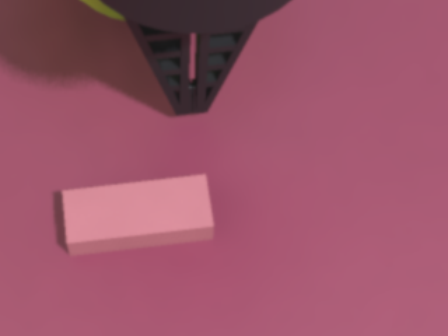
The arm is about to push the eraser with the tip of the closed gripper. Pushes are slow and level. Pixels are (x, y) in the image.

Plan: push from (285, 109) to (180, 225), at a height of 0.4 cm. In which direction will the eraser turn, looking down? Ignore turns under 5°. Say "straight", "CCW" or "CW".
CW
